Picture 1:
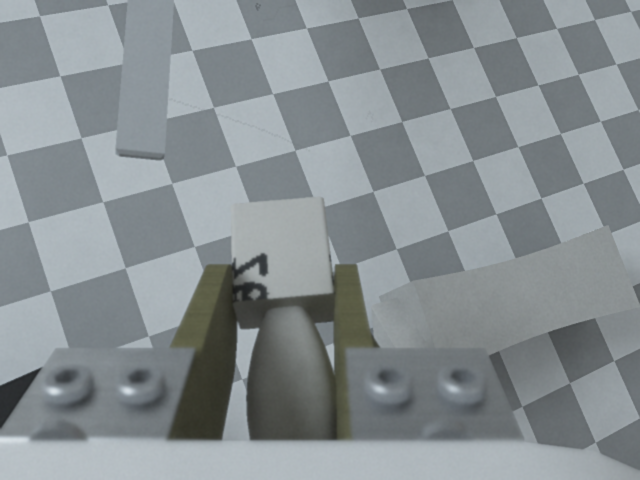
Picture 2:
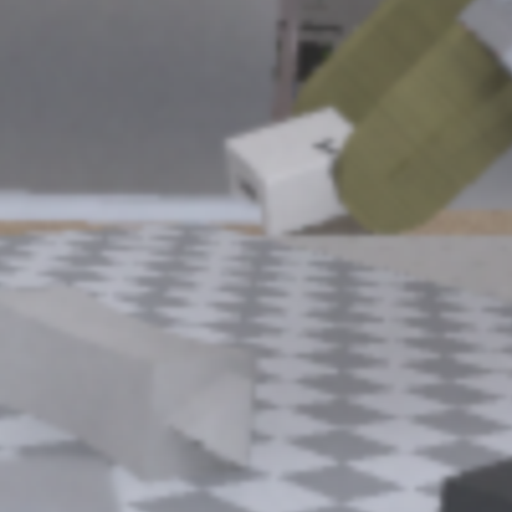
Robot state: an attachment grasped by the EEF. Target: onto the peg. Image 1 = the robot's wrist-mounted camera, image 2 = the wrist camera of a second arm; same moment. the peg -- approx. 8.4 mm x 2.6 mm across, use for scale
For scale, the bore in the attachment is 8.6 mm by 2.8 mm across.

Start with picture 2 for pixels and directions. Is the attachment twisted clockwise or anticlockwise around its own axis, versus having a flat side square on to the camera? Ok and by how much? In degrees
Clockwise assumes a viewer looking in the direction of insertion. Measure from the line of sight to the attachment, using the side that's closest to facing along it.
31.0° anticlockwise
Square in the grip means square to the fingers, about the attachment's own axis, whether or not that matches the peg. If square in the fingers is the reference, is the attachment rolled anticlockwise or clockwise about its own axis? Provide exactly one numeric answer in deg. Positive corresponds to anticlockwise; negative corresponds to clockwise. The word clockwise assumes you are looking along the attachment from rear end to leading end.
0.8
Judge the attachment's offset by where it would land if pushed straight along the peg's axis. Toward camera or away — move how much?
25 mm toward the camera.
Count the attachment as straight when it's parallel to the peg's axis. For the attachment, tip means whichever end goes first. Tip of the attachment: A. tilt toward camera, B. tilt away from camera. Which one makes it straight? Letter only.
A
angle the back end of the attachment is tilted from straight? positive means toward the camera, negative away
+2.9°
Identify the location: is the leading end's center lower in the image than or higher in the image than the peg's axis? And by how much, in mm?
3 mm higher
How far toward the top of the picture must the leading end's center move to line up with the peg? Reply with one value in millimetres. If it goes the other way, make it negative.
-3
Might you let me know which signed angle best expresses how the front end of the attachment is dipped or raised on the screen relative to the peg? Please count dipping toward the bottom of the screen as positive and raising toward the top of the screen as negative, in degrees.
+17.6°
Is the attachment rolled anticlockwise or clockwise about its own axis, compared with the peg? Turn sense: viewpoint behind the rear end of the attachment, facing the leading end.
anticlockwise
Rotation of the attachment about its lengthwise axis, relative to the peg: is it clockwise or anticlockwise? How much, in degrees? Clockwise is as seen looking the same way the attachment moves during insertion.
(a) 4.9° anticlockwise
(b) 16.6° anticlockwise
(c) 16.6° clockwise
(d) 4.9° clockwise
b
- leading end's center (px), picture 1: (279, 216)
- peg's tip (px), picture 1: (139, 157)
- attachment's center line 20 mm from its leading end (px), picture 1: (286, 314)
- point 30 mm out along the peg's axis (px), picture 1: (127, 327)
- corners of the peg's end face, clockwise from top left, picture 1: (119, 153), (160, 158), (160, 160), (119, 156)
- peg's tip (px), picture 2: (252, 210)
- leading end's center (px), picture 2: (247, 188)
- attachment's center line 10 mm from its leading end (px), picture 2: (302, 171)
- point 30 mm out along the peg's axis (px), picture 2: (432, 213)
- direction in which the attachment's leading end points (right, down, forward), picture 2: [-0.96, 0.28, -0.07]
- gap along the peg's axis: 9 mm
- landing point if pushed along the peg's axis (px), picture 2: (197, 187)
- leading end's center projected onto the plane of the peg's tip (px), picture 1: (279, 172)
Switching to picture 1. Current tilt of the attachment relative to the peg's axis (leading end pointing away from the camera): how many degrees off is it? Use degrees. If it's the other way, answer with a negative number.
17.8
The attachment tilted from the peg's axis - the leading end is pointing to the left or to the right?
left
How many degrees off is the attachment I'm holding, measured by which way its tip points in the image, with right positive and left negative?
-1.9°
